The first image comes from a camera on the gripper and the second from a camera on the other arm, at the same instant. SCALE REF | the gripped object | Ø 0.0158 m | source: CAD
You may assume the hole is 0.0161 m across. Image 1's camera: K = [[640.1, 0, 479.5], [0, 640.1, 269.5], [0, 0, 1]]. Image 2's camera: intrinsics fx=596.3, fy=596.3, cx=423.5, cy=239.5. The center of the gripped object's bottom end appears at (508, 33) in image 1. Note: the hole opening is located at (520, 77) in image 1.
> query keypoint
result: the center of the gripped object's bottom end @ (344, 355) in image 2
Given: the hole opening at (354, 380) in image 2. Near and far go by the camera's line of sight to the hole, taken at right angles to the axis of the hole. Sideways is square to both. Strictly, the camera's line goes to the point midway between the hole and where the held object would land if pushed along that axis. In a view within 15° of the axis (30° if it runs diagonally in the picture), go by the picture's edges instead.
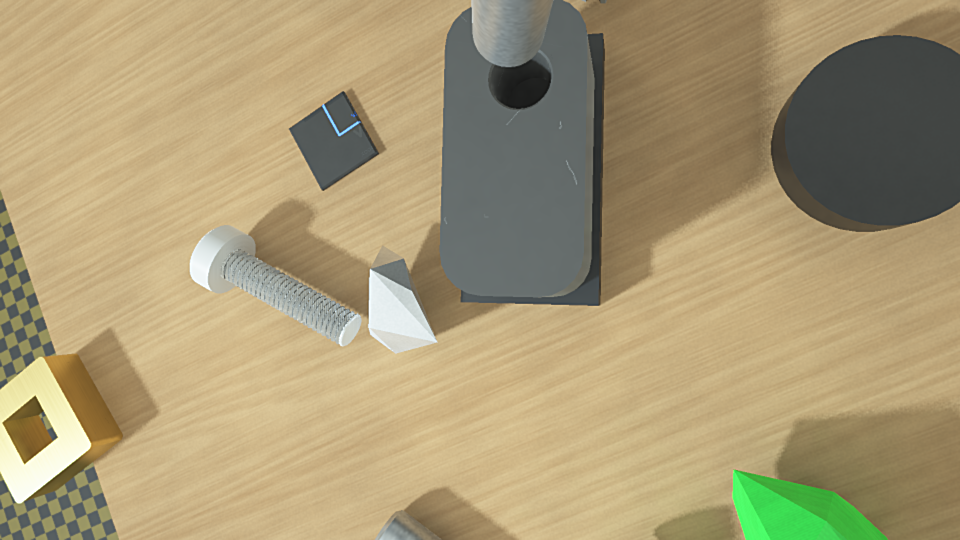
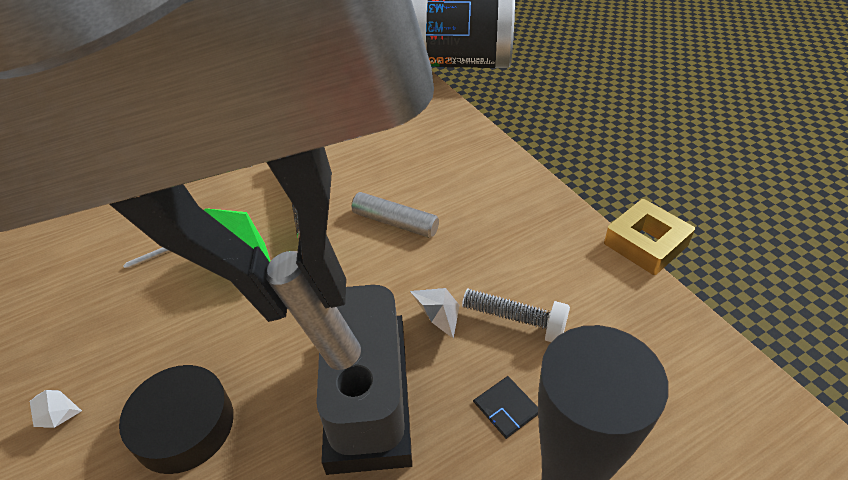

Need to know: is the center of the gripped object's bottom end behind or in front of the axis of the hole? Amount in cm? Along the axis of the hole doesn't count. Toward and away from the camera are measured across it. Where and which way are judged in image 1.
Behind, 0.11 cm
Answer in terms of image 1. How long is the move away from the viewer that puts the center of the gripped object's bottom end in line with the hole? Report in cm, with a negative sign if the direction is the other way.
-0.11
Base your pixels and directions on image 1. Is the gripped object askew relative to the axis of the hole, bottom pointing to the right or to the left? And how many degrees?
Left, 11.4°
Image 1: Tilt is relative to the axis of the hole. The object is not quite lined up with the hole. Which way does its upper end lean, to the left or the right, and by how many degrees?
To the right, 11.4°
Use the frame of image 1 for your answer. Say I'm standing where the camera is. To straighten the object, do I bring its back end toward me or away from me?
Away
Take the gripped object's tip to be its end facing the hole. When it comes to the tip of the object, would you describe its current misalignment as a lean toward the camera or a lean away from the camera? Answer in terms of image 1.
Away
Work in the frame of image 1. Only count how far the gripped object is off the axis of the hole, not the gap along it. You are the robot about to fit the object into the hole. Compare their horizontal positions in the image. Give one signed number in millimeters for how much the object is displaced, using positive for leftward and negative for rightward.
-1.9 mm
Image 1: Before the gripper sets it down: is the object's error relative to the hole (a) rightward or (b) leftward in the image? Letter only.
a
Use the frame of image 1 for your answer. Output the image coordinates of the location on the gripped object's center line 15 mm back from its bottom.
(511, 4)
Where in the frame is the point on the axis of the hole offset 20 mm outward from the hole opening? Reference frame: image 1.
(505, 48)
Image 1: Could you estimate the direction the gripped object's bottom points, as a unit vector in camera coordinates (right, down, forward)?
[0.00, 0.02, 1.00]
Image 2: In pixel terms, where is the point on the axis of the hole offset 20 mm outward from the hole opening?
(348, 356)
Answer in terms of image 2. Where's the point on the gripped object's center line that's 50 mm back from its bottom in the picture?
(296, 283)
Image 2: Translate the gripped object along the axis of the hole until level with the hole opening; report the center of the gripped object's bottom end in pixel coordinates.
(351, 384)
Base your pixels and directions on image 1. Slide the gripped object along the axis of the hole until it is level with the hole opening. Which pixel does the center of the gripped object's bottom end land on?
(525, 70)
